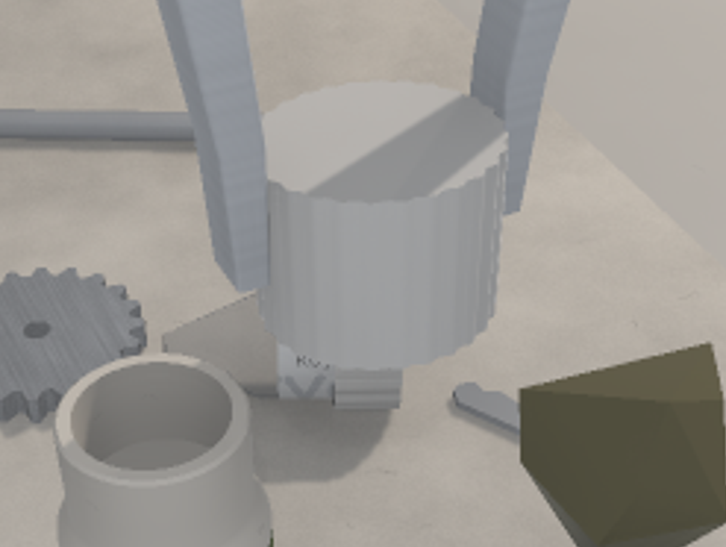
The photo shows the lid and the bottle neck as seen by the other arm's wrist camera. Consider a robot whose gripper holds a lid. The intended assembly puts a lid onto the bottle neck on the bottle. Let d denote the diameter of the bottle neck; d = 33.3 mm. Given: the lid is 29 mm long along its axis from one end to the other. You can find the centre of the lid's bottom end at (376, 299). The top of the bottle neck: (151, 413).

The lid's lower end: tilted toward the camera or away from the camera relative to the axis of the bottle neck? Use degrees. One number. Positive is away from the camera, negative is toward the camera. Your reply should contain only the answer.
-2.9
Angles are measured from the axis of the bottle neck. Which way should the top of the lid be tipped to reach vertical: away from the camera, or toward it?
toward
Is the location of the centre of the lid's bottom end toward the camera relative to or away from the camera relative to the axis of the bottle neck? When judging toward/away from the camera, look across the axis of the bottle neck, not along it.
Away
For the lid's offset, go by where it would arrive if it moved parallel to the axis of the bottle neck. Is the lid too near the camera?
No
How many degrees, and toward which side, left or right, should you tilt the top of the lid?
1.6 degrees, right
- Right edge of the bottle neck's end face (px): (246, 410)
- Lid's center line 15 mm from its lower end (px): (375, 220)
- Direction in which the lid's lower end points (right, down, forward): [0.08, 0.74, 0.67]
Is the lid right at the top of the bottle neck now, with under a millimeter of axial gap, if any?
No
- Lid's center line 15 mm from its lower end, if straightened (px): (379, 223)
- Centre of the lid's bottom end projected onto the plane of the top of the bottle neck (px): (374, 352)
